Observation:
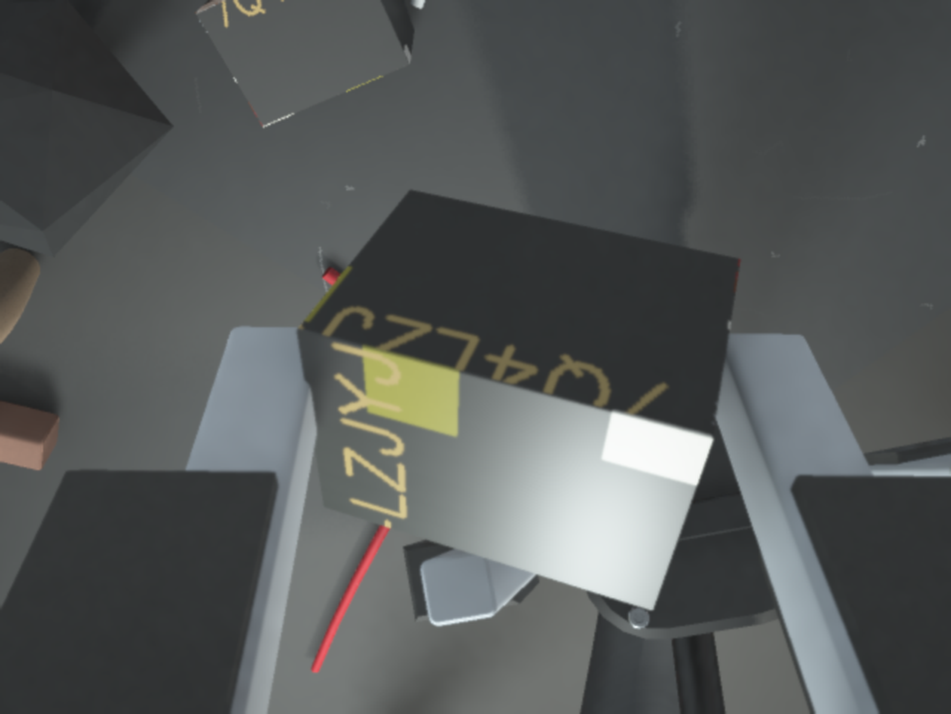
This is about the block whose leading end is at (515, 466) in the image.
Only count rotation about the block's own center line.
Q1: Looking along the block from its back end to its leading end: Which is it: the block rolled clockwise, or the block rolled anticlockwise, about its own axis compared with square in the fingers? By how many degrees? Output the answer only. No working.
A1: Clockwise, 20 degrees

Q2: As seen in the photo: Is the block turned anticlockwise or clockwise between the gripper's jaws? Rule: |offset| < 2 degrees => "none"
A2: Clockwise

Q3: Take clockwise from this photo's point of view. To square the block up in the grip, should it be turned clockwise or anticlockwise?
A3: Anticlockwise
